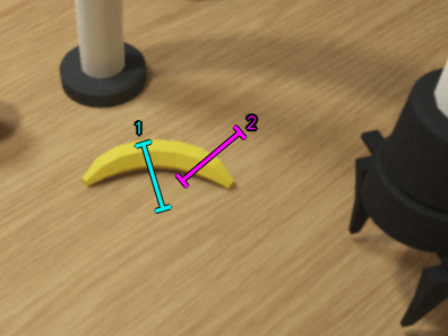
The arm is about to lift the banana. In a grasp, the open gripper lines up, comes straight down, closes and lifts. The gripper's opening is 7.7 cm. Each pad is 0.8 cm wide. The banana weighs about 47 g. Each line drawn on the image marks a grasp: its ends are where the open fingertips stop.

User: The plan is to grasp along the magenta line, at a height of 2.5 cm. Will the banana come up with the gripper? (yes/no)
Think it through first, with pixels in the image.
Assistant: Open fingertips: (182, 180) and (239, 132)
Way in: clear.
Between the pads: nothing. They close 0.3 cm short of it.
Answer: no
